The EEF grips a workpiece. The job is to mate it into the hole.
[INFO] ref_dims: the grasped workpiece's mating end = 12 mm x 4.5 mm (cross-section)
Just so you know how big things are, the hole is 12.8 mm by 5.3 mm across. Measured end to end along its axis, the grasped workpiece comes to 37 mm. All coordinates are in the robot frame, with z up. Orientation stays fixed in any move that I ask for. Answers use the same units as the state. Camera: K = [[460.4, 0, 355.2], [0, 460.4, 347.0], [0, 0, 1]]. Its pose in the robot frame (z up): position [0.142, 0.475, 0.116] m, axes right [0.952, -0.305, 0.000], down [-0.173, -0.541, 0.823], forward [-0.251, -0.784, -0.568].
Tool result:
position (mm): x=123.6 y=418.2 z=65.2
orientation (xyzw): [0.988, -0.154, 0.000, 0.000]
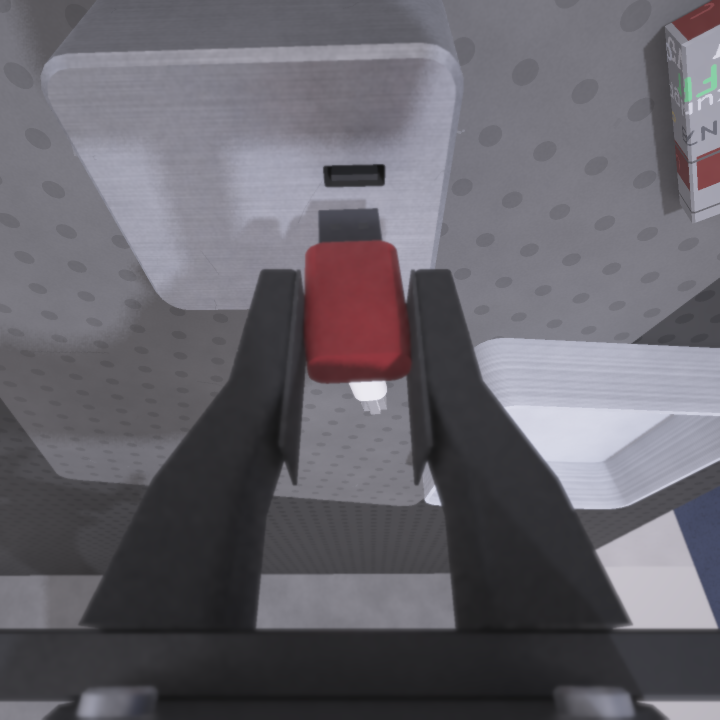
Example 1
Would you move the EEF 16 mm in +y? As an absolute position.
x=123.6 y=434.2 z=65.2
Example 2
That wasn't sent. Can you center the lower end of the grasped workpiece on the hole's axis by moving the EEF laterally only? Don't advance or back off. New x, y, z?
x=125.9 y=421.3 z=65.2
